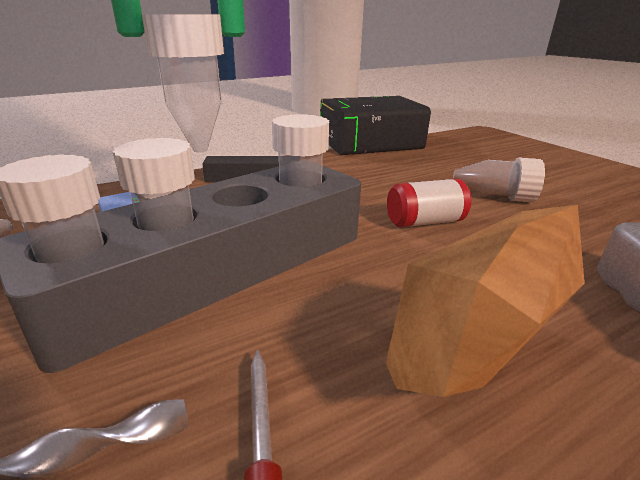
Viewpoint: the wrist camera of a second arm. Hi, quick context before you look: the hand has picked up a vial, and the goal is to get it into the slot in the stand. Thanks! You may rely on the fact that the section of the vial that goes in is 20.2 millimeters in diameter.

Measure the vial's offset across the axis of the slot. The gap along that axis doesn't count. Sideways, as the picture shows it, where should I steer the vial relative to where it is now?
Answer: Further right

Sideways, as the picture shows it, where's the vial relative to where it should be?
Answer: Too far left
